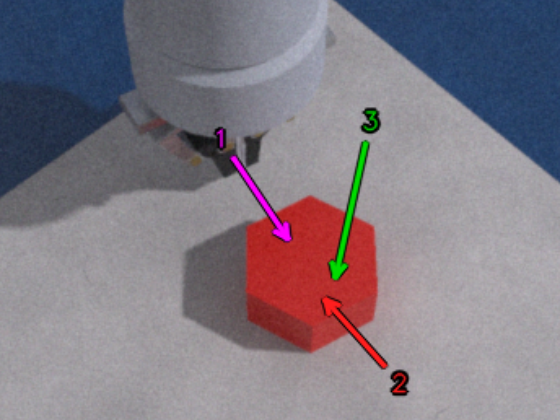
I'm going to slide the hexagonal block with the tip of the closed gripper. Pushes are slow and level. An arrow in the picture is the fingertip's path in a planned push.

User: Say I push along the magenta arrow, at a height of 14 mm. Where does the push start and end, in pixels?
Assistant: From [233, 158] to [287, 238]

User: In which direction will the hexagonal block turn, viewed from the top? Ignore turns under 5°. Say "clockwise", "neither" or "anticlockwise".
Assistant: neither
